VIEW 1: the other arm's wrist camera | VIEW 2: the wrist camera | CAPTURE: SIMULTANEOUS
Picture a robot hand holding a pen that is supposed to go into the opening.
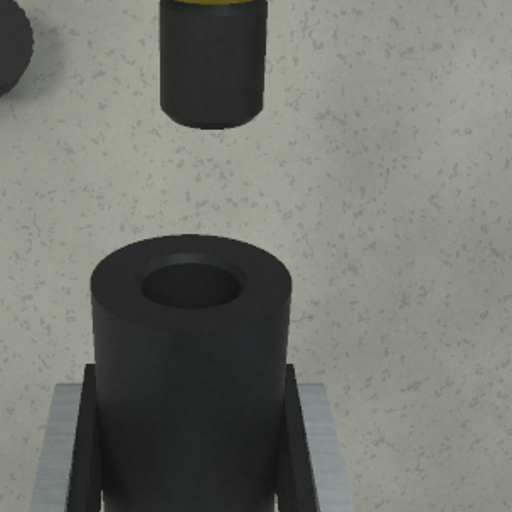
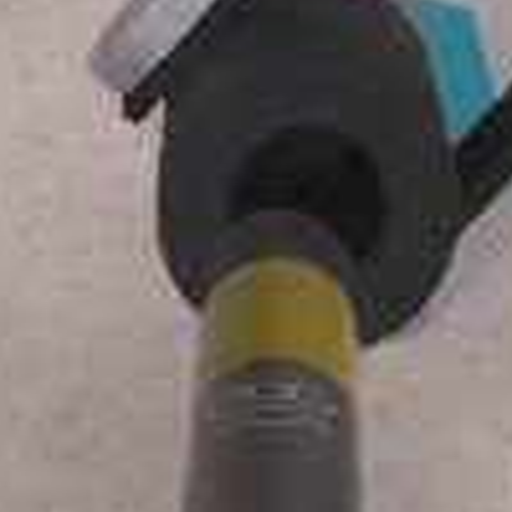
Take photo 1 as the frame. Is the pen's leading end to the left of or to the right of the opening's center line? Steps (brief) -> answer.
Leading end at (211, 115), opening at (191, 279)
Gap along the axis ≈ 17.7 mm
Pushed straight in, it lands at (208, 274)
Its miss has a component of 17.1 px to the right
Scale that way ≈ 9.06 px/mm
Offset = 17.1 / 9.06 = 1.9 mm
=> right

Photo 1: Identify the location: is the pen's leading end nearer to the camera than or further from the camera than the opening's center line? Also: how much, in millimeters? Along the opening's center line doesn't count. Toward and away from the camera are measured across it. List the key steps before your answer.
Photo 1: leading end at (211, 115), opening at (191, 279)
Photo 2: leading end at (279, 279), opening at (307, 212)
Let g be the gap along the axis, d the offset away from photo 1's camera, and s the offset to the right in photo 1
s ≈ 1.9 mm
In photo 1 it looks 16.2 mm out along the axis: 0.88 g + 0.48 d = 16.2
In photo 2 it looks -2.3 mm across the axis (right is positive): -0.74 d - 0.67 s = -2.3
Solving: g = 17.7 mm, d = 1.4 mm
=> further, 1.4 mm
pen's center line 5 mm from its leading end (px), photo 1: (212, 64)
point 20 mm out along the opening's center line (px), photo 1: (192, 97)
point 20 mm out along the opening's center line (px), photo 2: (313, 293)
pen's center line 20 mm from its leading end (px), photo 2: (276, 381)
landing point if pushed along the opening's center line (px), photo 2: (276, 208)

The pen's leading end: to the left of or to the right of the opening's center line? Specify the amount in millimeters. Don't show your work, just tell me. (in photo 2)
left, 2.3 mm

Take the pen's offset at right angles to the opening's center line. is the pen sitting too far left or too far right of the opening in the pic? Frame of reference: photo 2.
too far left
